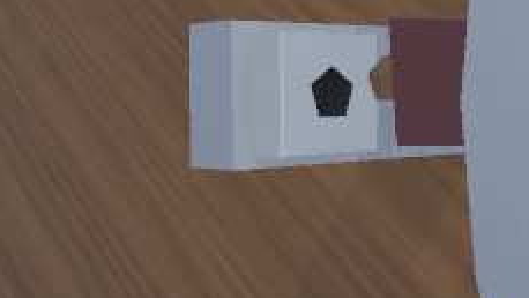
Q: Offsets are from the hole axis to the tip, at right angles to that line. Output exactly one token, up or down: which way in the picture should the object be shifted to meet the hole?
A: down

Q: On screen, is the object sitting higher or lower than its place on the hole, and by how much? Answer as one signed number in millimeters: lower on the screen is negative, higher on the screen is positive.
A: +2.1 mm

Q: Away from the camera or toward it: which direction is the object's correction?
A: Away from the camera.

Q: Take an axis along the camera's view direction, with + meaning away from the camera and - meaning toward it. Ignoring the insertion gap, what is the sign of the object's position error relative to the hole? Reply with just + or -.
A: -
